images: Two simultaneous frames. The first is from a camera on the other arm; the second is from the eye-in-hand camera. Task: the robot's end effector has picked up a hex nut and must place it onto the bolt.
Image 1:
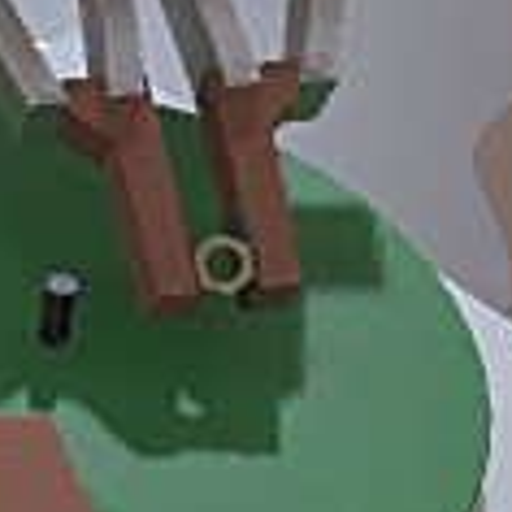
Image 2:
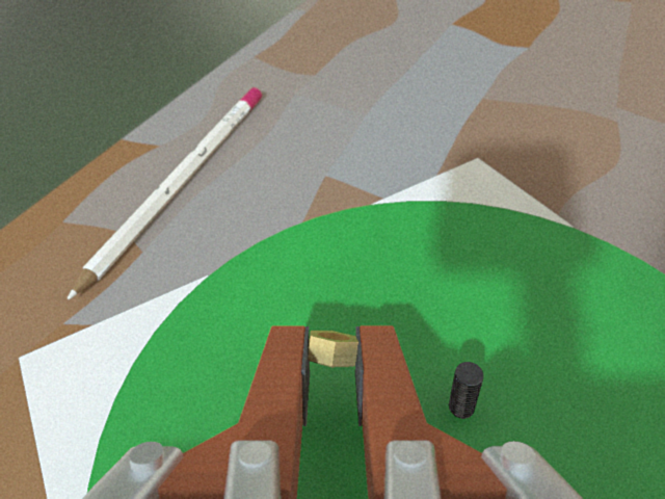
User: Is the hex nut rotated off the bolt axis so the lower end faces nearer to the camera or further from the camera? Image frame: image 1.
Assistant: Further

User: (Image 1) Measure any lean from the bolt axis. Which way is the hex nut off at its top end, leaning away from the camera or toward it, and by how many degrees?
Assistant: Toward the camera, 43°

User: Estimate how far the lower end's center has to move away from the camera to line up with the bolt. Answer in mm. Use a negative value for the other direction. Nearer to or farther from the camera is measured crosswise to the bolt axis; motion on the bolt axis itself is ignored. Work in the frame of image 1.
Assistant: -9.4

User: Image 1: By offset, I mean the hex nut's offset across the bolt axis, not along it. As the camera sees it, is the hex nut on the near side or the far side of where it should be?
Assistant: the far side
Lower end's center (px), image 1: x=219, y=266
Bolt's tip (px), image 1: x=61, y=283
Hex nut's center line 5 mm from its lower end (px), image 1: x=224, y=264
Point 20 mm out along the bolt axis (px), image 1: x=75, y=198
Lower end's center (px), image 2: x=330, y=360
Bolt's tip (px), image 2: x=469, y=373
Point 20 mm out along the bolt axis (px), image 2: x=483, y=312
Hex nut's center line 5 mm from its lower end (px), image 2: x=333, y=336
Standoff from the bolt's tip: 3.6 mm
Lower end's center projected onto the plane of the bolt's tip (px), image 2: x=331, y=370
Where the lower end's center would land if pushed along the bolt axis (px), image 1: x=215, y=281

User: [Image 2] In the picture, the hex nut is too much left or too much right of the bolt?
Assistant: Too much left

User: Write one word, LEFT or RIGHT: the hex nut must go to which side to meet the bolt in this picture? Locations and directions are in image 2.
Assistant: RIGHT
